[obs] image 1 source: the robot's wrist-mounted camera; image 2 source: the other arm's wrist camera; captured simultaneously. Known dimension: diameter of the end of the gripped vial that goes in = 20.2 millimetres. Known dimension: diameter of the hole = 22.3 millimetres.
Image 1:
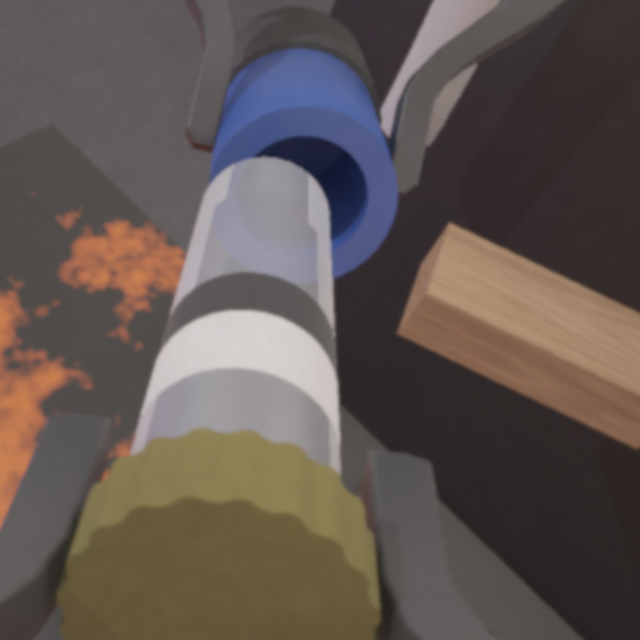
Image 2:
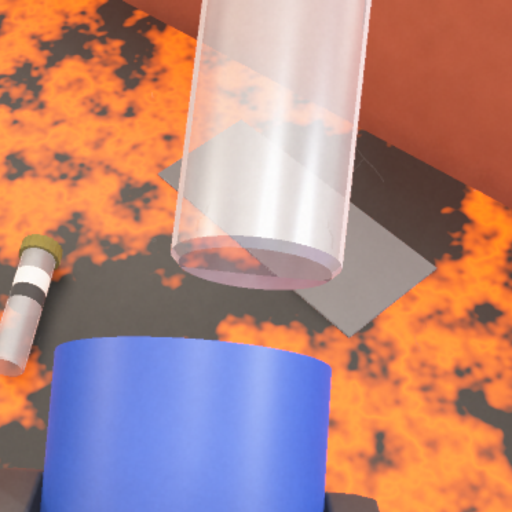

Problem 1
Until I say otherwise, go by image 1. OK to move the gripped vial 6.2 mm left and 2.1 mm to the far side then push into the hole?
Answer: No. That move goes the wrong way. Swing the gripped vial's back end 2.4 degrees right, pivoting on its leading end. Shift the gripped vial 6.2 mm right and 2.1 mm to the far side. Then push it straight in.
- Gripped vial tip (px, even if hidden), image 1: (264, 217)
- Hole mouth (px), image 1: (302, 199)
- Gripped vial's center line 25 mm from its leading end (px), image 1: (256, 286)
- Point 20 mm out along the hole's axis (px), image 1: (306, 249)
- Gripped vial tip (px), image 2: (254, 270)
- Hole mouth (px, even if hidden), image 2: (192, 362)
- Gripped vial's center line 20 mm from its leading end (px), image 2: (273, 108)
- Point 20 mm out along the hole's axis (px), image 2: (204, 197)
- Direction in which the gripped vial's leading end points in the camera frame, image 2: [-0.12, 0.99, -0.08]
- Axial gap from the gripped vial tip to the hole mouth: 11.5 mm
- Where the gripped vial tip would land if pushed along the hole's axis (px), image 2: (247, 366)
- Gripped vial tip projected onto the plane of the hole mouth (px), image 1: (264, 190)

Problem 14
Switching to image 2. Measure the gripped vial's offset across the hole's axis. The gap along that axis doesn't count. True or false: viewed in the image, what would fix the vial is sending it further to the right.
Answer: False

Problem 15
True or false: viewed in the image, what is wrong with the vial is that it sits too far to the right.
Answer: True
